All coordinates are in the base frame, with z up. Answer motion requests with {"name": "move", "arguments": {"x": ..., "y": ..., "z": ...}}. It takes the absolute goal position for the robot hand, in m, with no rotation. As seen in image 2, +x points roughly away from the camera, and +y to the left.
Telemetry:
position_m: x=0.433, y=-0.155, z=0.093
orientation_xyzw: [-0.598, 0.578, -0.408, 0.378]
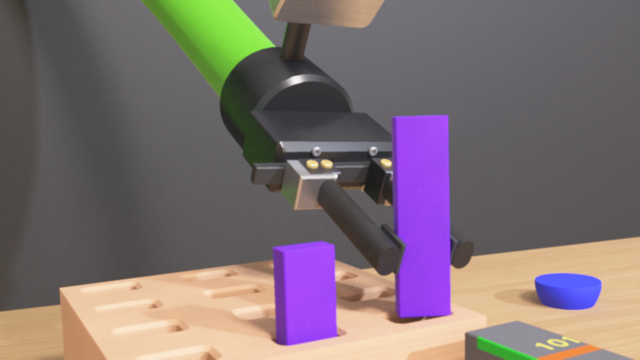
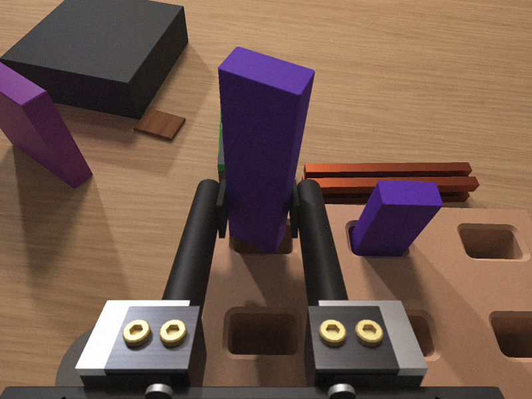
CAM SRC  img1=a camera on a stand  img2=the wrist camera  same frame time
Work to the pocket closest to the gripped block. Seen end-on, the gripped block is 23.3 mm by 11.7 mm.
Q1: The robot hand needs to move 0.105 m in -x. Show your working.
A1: Now at x=0.433, y=-0.155, z=0.093
Move by x=-0.105, y=0.000, z=0.000
x: 0.433 - 0.105 = 0.328
y: -0.155 + 0.000 = -0.155
z: 0.093 + 0.000 = 0.093
Final answer: {"name": "move", "arguments": {"x": 0.328, "y": -0.155, "z": 0.093}}
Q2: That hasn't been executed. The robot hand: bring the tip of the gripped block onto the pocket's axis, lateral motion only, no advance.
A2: {"name": "move", "arguments": {"x": 0.433, "y": -0.158, "z": 0.093}}
